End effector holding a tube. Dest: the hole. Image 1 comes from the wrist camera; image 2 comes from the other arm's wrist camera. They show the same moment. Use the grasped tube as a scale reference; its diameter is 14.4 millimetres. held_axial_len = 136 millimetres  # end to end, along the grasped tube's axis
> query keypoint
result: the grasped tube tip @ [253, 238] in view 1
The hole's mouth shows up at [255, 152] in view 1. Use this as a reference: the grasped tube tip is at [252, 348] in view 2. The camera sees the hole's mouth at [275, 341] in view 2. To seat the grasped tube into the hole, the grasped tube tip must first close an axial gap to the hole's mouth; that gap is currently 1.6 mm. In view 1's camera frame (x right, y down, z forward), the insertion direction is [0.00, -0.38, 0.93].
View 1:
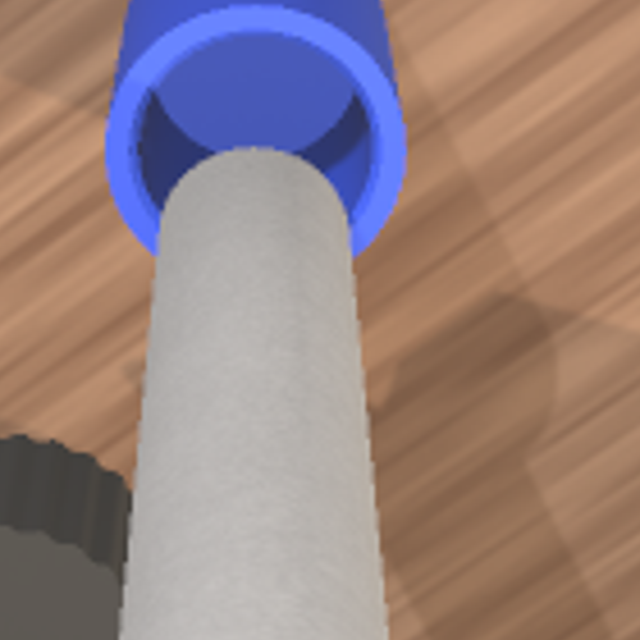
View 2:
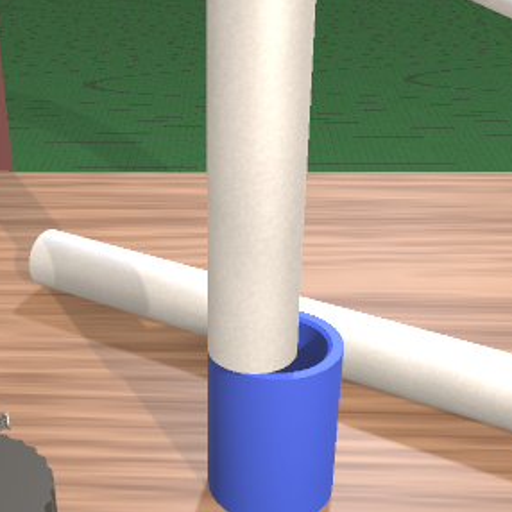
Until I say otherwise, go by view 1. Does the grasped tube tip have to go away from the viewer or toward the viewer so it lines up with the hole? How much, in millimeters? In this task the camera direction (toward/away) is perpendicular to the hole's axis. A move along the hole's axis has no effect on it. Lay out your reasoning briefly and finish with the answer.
View 1: tip at [253, 238], hole at [255, 152]
View 2: tip at [252, 348], hole at [275, 341]
Let g be the gap along the axis, d the offset away from view 1's camera, and s the offset to the right in view 1
s ≈ -0.1 mm
In view 1 it looks 6.5 mm out along the axis: 0.3 g + 0.95 d = 6.5
In view 2 it looks -1.4 mm out along the axis: 0.85 g - 0.44 d - 0.3 s = -1.4
Solving: g = 1.6 mm, d = 6.3 mm
So: Toward, 6.3 mm
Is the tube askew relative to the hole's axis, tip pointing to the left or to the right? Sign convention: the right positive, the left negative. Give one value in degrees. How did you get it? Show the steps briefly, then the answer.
Tip at [253, 238]
50 mm back along its center line: [253, 520]
If it were straight, that would be at [253, 520]
The difference has a component of 0.0 px to the right
At about 17.06 px/mm, that's 0.0 / 17.06 = 0.0 mm
Its rear end leans asin(0.0 / 50) = 0° that way
So: 0
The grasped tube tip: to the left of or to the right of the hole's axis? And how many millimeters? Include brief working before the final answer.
Tip at [253, 238], hole at [255, 152]
Gap along the axis ≈ 1.6 mm
Pushed straight in, it lands at [253, 231]
Its miss has a component of 1.4 px to the left
Scale that way ≈ 13.24 px/mm
Offset = 1.4 / 13.24 = 0.1 mm
So: Left, 0.1 mm
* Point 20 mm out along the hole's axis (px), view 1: [255, 240]
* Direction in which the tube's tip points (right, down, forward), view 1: [0.00, -0.38, 0.93]
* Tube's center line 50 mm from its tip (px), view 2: [259, 36]
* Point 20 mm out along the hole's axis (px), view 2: [279, 232]
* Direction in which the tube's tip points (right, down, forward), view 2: [0.03, 0.87, 0.50]
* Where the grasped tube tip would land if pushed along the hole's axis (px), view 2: [252, 357]
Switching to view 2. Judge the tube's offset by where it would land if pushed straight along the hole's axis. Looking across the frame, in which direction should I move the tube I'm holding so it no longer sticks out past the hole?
To the right.
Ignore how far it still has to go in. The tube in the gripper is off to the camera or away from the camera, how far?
To the camera, 5.1 mm.
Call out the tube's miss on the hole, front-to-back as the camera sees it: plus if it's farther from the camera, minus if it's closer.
-5.1 mm
